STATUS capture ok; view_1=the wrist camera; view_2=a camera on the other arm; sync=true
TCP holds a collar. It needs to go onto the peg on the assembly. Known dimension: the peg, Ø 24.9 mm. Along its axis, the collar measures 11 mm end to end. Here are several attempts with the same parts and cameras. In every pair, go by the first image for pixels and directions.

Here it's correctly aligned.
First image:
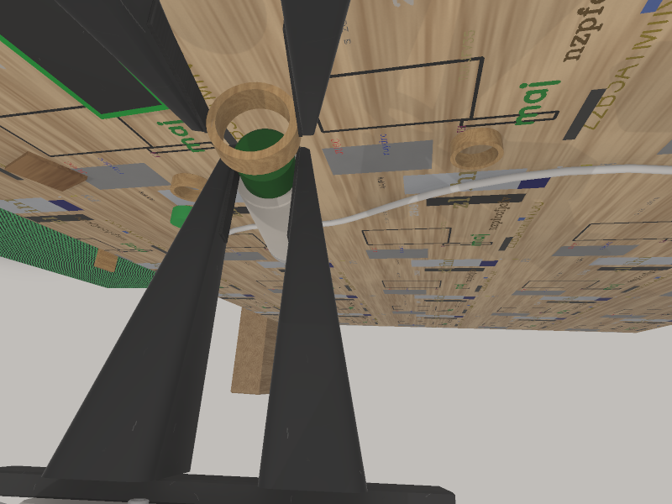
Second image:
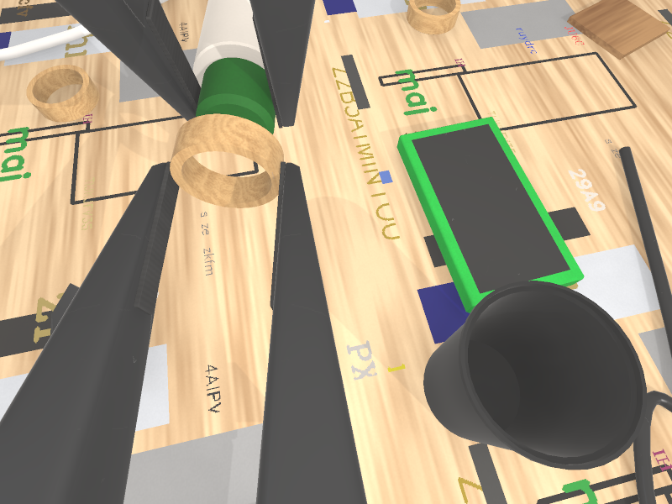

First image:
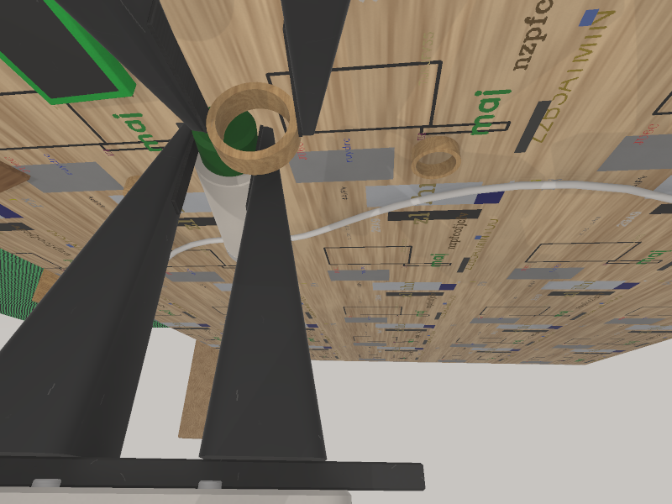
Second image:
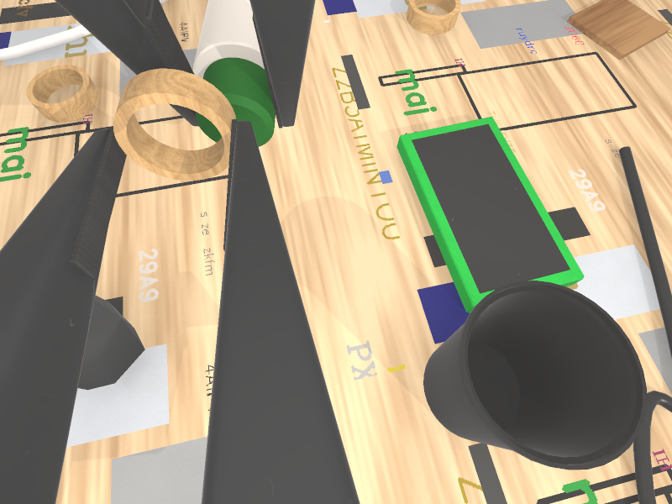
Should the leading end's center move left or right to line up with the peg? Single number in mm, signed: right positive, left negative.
-12.0
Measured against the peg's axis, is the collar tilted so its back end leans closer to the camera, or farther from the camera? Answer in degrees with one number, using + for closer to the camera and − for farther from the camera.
+5
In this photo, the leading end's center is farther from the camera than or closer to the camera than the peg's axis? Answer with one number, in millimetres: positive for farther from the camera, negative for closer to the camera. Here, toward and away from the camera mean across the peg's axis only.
-10.7
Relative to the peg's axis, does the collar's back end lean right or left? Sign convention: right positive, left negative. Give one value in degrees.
-7
